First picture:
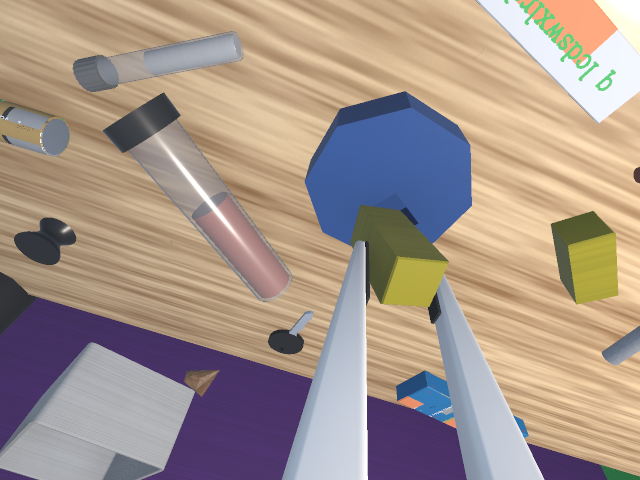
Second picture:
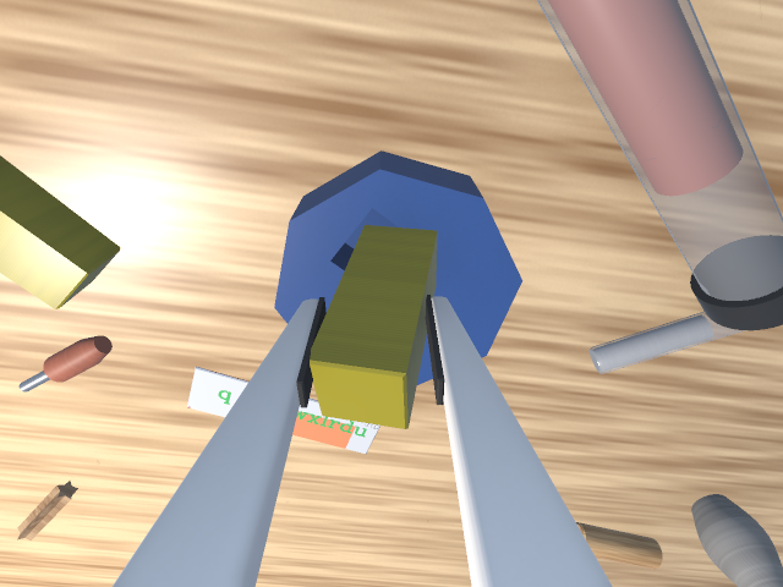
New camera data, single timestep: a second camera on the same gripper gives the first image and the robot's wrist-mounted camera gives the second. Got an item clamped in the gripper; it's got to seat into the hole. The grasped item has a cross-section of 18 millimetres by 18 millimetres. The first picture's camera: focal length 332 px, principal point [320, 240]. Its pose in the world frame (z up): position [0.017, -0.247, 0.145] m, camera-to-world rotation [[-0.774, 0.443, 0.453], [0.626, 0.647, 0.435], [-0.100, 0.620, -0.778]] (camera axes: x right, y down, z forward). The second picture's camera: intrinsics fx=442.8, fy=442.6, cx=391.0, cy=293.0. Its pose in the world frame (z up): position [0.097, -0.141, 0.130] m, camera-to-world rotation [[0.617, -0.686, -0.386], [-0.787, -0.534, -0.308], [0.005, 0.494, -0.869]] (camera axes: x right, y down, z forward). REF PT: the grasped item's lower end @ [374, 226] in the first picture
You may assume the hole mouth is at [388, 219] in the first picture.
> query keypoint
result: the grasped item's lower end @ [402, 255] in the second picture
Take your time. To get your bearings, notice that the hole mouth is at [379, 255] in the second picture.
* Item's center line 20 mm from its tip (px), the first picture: [389, 248]
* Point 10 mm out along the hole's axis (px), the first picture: [389, 232]
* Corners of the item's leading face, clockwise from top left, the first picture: [360, 205], [397, 210], [386, 245], [351, 241]
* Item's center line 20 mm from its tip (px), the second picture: [385, 310]
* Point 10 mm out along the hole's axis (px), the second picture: [378, 272]
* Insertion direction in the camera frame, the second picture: [0.00, -0.49, 0.87]
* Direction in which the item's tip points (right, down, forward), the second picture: [0.20, -0.67, 0.71]
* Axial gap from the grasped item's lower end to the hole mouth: 4.8 mm
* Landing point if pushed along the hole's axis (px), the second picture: [401, 248]
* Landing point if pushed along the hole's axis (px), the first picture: [373, 219]
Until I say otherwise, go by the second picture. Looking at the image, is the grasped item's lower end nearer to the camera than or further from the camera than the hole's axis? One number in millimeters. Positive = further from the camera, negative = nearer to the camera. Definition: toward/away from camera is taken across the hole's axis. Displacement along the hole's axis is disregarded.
-2.2
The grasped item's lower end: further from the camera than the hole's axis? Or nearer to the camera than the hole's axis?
Nearer
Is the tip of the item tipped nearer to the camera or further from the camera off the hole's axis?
Nearer
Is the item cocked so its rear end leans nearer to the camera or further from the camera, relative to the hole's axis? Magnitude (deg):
14° further
